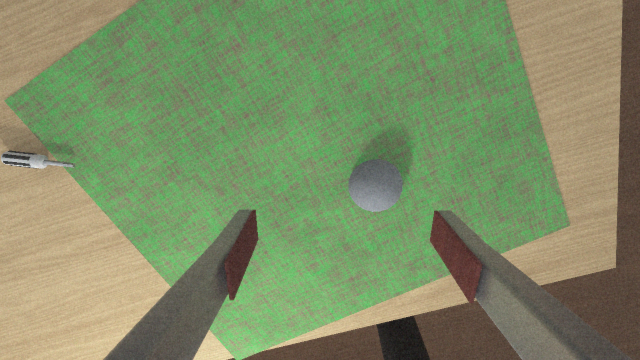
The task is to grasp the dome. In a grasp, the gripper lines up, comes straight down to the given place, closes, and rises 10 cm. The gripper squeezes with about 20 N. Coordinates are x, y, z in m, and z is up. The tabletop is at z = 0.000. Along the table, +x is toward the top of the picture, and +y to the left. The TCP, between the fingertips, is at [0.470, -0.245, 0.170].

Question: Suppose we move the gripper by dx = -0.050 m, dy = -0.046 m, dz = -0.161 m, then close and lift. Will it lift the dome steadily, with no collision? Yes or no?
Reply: Yes
